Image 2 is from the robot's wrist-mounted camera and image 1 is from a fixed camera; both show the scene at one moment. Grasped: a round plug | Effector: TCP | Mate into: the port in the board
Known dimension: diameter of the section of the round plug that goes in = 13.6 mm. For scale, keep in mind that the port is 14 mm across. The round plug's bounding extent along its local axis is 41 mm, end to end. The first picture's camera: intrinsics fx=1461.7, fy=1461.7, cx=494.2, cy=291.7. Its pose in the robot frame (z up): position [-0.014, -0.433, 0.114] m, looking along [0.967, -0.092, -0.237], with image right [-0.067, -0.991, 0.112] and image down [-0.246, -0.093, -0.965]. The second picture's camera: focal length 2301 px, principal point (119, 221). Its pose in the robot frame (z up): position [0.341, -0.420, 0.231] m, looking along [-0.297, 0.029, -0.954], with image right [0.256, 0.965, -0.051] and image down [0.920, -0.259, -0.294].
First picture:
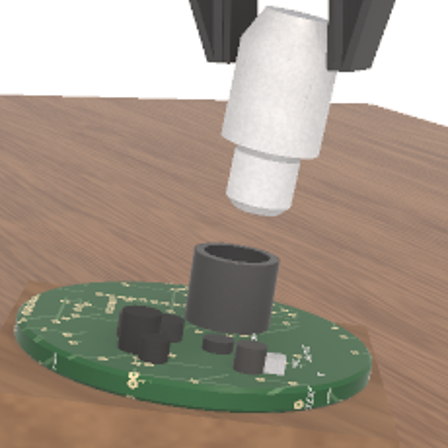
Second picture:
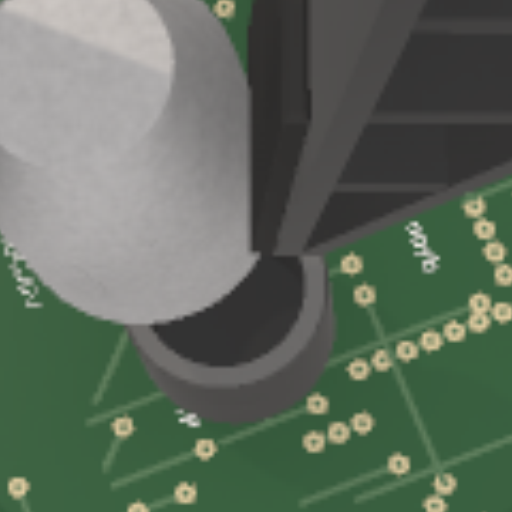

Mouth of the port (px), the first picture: (237, 253)
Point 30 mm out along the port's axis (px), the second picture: (190, 186)
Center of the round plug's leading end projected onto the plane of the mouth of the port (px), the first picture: (248, 258)
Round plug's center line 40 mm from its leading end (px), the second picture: (75, 77)
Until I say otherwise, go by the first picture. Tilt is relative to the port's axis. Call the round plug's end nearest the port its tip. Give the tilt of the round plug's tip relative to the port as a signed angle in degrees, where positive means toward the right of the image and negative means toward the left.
-3°
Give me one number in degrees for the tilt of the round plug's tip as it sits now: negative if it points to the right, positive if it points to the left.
+3°
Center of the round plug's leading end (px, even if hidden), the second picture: (174, 241)
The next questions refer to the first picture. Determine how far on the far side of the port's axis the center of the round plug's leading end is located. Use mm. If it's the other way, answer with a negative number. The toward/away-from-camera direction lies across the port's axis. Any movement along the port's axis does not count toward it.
-2.1
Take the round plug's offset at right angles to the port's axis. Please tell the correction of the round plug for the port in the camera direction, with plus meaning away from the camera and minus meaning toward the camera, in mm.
+2.1 mm
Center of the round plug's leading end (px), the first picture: (256, 209)
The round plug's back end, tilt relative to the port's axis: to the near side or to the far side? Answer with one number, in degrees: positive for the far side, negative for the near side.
-1
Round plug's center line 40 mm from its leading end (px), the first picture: (296, 20)
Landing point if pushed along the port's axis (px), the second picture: (186, 273)
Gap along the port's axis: 10.6 mm
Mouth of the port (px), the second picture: (222, 286)
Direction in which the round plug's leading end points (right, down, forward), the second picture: [0.18, 0.27, 0.95]
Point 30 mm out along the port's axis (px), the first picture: (258, 114)
